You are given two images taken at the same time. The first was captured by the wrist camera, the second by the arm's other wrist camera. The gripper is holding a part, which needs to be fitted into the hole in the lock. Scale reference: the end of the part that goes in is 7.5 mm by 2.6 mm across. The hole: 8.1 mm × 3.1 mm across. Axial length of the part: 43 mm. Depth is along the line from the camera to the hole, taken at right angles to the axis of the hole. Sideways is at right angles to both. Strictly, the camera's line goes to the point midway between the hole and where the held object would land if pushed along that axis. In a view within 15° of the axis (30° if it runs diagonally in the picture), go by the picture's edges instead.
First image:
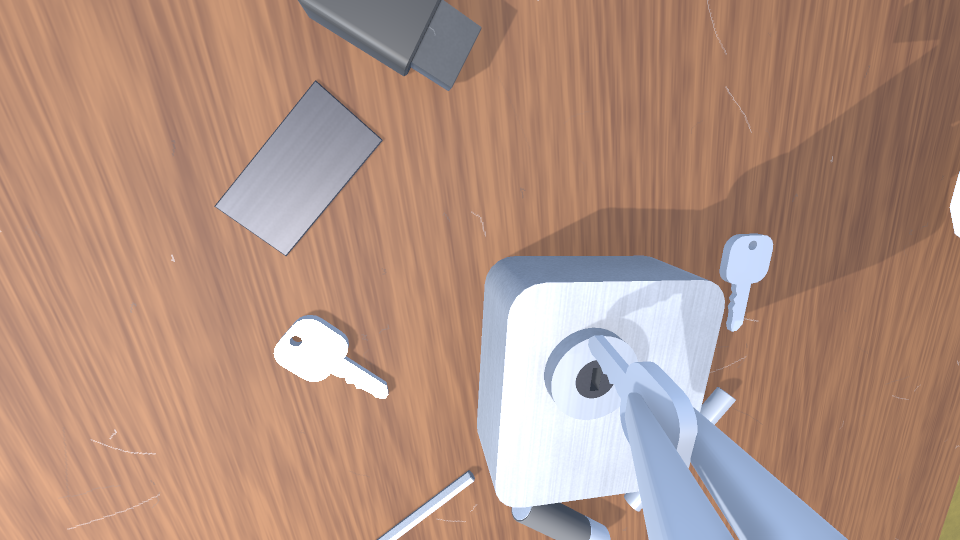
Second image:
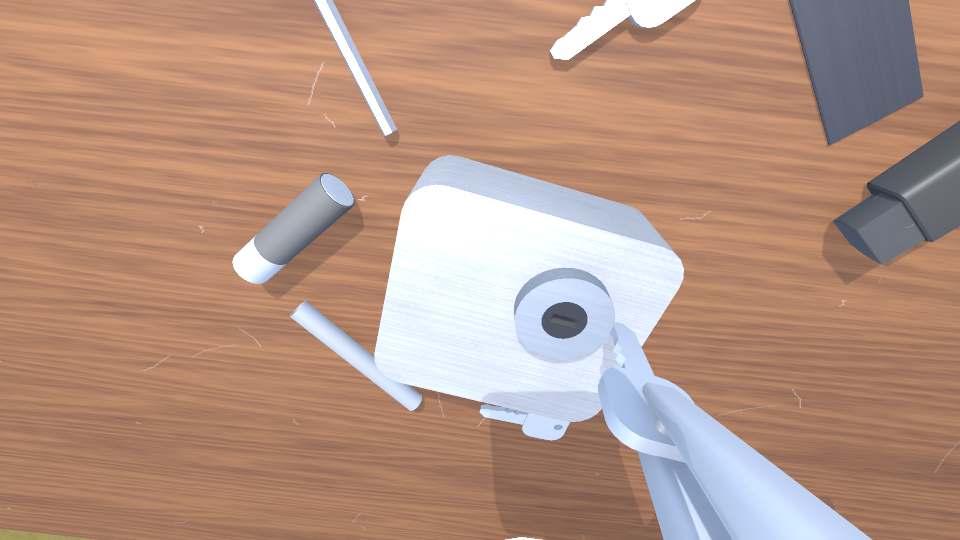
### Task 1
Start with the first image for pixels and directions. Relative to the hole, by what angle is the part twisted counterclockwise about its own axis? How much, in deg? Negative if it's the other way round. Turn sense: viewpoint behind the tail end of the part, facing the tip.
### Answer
2

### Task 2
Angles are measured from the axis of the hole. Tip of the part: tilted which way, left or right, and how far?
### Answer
5° to the right

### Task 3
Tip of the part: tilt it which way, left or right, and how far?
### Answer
5° to the left

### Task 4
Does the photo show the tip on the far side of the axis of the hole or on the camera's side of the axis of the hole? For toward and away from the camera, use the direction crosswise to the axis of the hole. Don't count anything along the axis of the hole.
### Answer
Camera's side

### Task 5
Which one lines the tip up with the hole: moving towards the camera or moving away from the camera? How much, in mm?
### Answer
13 mm away
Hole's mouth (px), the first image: (595, 379)
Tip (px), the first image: (592, 341)
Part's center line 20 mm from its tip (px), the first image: (625, 383)
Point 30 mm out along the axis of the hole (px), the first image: (656, 447)
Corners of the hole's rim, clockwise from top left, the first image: (592, 367), (602, 367), (598, 390), (589, 391)
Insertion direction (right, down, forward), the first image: [-0.20, -0.28, 0.94]
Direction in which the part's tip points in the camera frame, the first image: [-0.13, -0.34, 0.93]
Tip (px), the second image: (617, 326)
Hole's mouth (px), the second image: (564, 320)
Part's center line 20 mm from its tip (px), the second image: (635, 372)
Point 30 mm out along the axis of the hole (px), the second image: (582, 400)
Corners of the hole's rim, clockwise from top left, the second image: (553, 313), (579, 320), (575, 328), (549, 321)
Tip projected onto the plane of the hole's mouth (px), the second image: (615, 321)
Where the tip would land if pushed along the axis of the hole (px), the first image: (588, 338)
